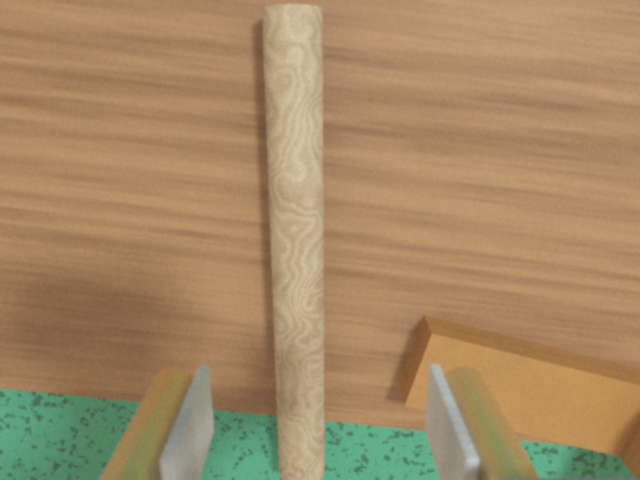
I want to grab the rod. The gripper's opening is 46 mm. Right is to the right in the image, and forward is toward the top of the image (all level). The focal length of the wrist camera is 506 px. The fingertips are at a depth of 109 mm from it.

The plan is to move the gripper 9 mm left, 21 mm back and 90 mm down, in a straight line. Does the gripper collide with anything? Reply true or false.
false

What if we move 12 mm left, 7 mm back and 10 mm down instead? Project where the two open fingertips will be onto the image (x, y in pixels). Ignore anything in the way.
(170, 399) and (363, 398)

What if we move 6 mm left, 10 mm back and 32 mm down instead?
(215, 360) and (379, 359)

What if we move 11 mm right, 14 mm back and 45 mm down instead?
(281, 348) and (430, 348)

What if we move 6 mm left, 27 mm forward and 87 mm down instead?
(238, 189) and (365, 189)

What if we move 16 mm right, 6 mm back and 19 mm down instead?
(290, 371) and (471, 371)

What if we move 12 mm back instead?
(215, 442) and (422, 441)
